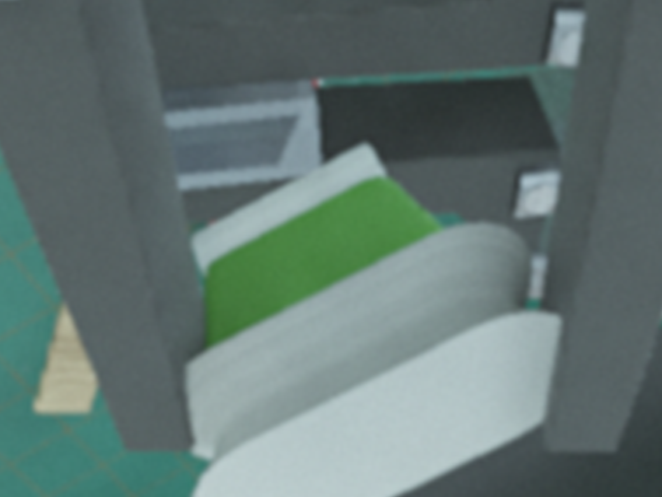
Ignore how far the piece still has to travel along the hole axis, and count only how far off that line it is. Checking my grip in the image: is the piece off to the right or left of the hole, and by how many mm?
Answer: Right, 8.8 mm
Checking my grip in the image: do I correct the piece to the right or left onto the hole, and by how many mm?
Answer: Left, 8.8 mm
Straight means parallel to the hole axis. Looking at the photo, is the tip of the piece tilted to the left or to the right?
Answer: To the left.
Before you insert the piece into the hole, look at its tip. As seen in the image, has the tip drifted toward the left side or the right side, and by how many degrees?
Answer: The left side, 10 degrees
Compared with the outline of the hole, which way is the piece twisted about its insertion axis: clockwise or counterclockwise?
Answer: It's twisted counterclockwise.
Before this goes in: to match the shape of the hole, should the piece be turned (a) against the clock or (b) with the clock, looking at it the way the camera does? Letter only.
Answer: b
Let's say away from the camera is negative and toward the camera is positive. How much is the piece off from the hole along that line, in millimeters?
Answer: +2.8 mm
